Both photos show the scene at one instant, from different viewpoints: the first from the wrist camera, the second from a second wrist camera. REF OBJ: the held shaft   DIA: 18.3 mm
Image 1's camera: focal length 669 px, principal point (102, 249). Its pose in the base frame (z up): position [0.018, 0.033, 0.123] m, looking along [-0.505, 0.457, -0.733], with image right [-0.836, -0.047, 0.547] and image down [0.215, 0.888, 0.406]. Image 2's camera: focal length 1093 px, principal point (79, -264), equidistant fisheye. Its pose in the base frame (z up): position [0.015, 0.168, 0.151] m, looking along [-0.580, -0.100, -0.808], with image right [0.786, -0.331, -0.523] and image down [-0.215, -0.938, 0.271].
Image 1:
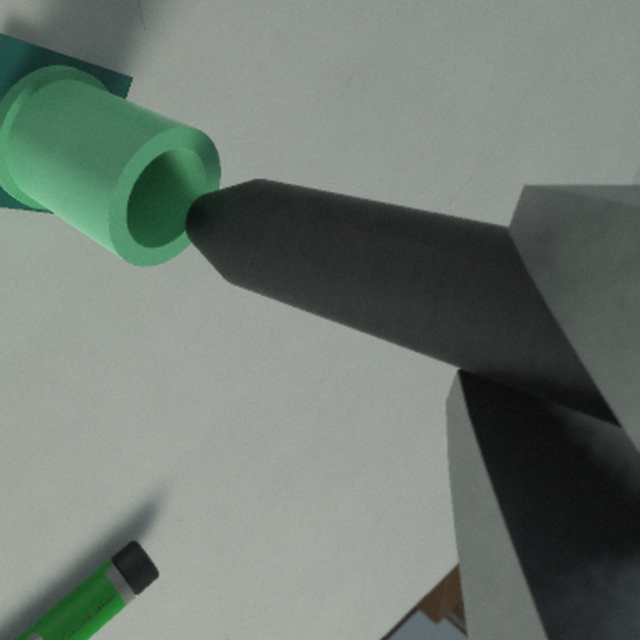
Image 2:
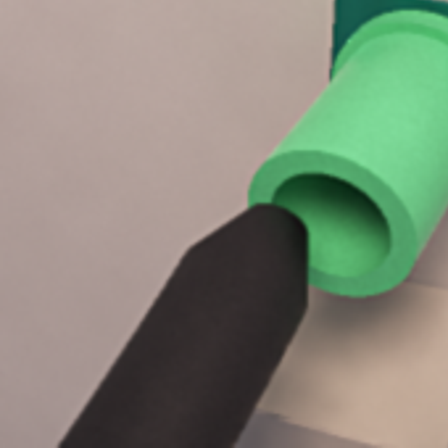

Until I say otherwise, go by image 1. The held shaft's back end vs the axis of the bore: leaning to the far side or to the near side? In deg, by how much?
Near side, 6°
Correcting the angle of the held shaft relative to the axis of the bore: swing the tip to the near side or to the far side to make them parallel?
Near side
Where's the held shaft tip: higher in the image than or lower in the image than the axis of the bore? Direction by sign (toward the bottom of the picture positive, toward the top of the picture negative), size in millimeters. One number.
0.1
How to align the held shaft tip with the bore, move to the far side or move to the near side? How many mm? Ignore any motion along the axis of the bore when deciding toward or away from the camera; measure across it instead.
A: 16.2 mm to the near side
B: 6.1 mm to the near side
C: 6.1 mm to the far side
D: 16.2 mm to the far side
B
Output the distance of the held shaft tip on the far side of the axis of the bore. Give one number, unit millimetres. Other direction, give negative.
6.1
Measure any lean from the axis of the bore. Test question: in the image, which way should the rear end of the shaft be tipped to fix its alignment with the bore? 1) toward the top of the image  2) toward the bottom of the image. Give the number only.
2
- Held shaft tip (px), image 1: (205, 219)
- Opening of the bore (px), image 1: (167, 199)
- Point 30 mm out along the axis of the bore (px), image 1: (305, 273)
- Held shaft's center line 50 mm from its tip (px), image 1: (499, 302)
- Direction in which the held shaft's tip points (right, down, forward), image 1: [-0.60, -0.24, 0.77]
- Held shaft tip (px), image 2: (277, 225)
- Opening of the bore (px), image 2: (329, 226)
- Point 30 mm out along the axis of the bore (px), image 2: (223, 366)
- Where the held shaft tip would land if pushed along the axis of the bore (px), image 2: (292, 206)
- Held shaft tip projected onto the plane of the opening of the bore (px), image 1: (186, 210)
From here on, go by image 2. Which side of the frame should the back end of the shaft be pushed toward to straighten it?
Left
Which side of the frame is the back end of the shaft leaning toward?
Right
